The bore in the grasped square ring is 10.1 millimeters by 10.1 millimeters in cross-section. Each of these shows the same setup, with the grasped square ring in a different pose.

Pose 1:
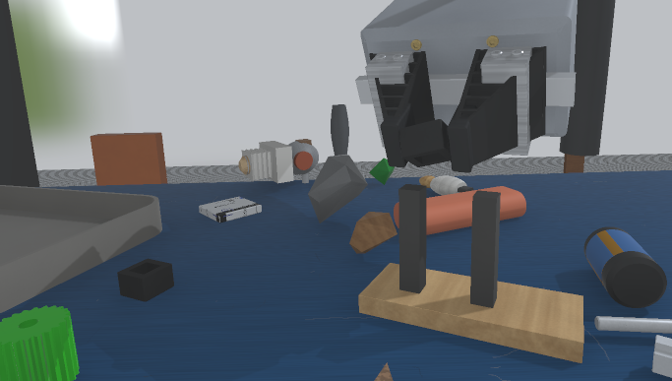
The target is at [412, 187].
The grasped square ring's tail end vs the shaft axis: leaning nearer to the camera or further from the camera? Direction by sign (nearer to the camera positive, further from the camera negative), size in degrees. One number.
-29.1
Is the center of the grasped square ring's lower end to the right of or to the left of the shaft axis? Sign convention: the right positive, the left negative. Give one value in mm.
7
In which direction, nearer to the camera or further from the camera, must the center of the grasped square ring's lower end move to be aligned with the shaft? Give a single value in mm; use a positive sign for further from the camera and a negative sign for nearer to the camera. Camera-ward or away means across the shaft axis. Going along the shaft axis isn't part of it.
9
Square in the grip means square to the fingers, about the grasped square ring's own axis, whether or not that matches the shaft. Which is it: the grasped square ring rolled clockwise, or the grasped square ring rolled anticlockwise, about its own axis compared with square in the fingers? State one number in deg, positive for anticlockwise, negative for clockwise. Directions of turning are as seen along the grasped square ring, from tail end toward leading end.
-3.5

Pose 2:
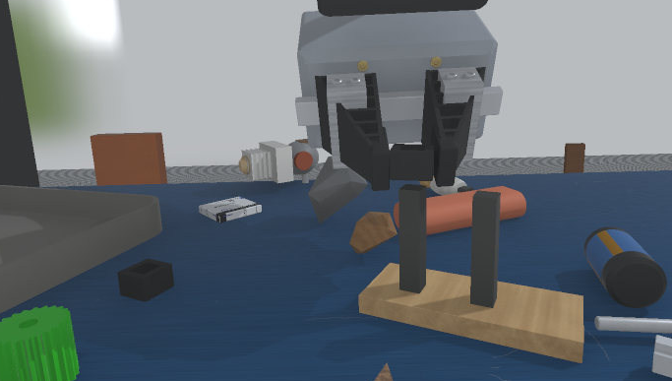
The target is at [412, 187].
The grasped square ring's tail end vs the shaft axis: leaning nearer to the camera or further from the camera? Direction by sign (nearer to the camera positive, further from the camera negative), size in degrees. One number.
0.5
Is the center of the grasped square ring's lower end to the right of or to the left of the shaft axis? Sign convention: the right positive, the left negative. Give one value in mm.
0
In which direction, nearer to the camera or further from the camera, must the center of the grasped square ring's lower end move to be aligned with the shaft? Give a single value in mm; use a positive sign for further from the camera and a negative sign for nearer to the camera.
0
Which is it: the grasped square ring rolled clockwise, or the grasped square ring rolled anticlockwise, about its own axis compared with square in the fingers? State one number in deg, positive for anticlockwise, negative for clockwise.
-12.5

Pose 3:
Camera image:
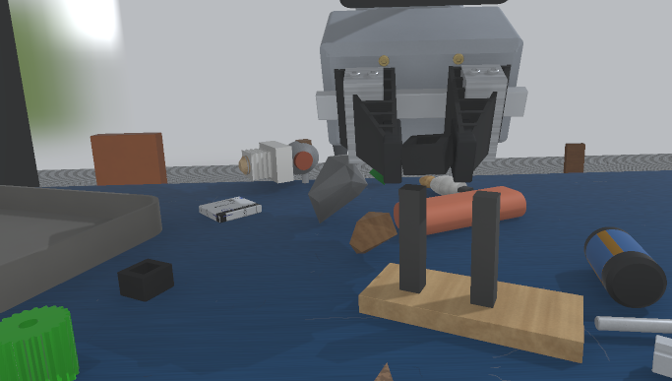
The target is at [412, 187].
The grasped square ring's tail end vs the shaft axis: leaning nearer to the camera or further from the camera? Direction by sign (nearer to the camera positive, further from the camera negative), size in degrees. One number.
6.0
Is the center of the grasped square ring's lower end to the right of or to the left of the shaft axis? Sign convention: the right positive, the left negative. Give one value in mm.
7
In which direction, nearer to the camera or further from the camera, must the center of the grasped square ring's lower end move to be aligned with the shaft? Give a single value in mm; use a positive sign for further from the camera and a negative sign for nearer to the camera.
3
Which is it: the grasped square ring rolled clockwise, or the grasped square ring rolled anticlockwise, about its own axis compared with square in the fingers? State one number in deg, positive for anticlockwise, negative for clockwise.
-20.5

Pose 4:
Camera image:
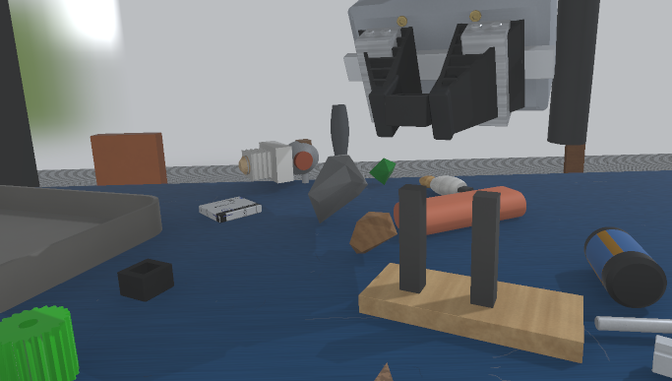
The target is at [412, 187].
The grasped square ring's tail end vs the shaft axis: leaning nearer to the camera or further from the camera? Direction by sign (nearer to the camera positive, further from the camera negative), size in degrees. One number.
0.0
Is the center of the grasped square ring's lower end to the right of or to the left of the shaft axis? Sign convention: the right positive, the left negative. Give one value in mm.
0
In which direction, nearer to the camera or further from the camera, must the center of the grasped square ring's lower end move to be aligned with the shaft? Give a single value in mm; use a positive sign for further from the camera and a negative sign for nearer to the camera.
0
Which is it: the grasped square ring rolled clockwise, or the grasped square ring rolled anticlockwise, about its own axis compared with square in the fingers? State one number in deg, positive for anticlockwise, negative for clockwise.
0.0

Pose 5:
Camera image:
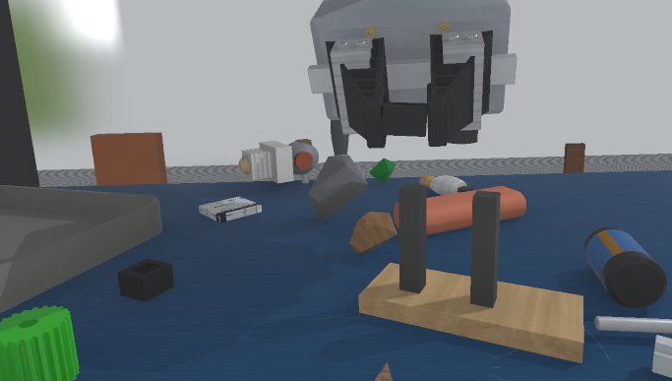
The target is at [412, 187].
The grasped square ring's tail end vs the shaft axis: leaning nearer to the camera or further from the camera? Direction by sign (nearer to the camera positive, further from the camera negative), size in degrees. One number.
0.5
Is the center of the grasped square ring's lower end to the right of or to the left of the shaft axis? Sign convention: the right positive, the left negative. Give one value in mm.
-3
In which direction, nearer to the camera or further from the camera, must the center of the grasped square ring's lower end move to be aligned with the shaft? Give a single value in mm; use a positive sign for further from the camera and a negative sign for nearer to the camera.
-2
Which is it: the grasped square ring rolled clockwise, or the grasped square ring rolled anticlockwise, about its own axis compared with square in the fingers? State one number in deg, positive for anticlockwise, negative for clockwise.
0.0

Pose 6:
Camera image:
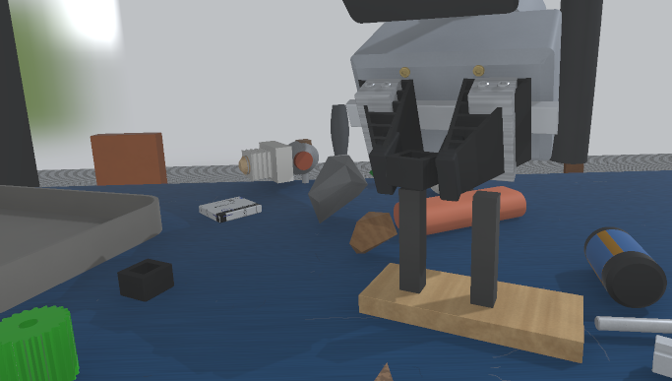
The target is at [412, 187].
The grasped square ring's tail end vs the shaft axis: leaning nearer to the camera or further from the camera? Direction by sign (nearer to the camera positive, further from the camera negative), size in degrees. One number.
0.0
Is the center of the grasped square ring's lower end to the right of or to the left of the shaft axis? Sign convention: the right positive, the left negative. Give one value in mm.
1
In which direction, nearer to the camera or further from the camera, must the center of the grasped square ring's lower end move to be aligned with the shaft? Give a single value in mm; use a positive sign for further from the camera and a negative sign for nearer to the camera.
5
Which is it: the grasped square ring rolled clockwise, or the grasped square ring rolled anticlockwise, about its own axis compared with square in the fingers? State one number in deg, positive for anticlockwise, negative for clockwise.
-13.2

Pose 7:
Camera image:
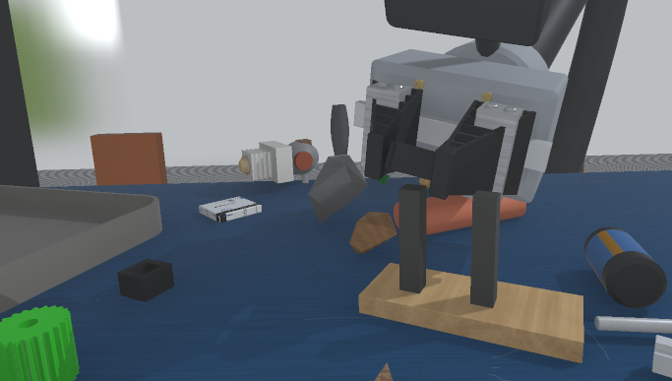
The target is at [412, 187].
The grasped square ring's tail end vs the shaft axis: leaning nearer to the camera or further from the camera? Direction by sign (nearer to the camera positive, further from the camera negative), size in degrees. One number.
-11.8
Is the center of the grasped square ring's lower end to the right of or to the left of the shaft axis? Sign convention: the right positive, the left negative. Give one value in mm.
-2
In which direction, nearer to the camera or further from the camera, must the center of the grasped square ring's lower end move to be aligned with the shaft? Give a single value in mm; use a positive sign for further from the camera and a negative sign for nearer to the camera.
-1
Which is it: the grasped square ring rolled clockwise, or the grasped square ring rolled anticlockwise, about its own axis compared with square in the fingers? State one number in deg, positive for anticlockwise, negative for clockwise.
29.0

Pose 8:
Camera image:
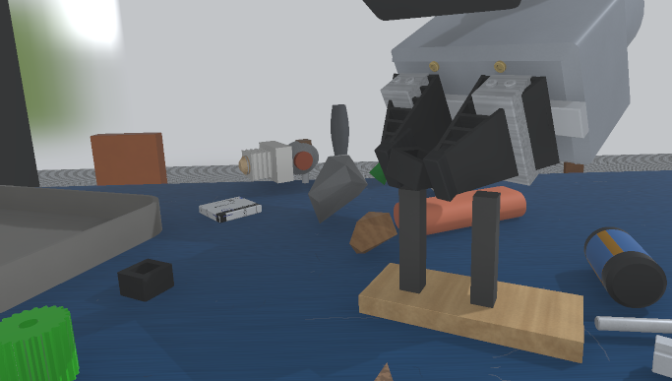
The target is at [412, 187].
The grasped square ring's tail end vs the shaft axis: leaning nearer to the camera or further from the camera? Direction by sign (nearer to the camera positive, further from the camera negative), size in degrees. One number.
5.2
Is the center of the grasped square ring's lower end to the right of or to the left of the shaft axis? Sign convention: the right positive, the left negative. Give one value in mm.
0
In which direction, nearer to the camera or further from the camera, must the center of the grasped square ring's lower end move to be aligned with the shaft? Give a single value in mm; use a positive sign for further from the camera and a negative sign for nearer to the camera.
0
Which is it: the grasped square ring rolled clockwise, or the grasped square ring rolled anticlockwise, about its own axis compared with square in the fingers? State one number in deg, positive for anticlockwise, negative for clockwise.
0.5
